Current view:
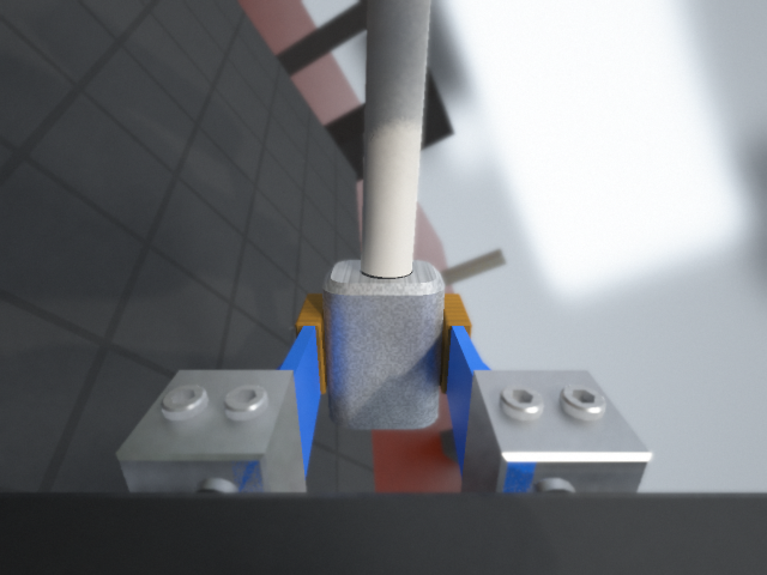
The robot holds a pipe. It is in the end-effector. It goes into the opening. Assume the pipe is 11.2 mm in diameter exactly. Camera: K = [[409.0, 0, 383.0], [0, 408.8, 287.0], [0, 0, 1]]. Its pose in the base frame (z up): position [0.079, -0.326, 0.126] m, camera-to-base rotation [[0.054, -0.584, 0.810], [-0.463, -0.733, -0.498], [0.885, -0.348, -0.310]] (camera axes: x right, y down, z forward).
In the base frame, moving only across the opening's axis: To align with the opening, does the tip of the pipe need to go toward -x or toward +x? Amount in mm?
0.1 mm -x
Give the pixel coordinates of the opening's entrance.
[386, 270]
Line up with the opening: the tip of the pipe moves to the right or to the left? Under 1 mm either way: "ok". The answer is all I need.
ok
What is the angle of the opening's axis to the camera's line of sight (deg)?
72
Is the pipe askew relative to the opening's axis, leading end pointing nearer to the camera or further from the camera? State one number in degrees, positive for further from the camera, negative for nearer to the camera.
0
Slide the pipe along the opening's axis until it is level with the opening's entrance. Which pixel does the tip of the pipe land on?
[386, 270]
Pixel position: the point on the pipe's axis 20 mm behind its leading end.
[390, 174]
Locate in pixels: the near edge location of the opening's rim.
[386, 279]
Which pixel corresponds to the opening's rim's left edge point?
[360, 270]
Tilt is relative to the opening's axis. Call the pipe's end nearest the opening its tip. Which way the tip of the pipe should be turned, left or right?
It should be turned to the right.
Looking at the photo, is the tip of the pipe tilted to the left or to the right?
To the left.
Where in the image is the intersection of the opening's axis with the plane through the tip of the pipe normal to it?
[386, 269]
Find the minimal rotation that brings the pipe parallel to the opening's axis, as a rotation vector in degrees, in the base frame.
[-2, 1, 0]
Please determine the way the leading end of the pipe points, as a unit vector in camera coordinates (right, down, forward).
[-0.04, 0.94, 0.35]
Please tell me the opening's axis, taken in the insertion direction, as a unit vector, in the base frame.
[-0.27, -0.86, -0.43]
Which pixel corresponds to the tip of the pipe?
[386, 269]
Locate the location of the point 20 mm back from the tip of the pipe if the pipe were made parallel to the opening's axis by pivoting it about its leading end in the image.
[386, 174]
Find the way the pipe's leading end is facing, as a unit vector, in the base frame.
[-0.27, -0.84, -0.47]
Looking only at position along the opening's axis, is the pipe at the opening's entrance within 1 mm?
Yes
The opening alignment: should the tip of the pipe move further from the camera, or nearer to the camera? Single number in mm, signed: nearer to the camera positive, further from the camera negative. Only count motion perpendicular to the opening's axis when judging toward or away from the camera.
0.1
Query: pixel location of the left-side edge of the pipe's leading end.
[360, 267]
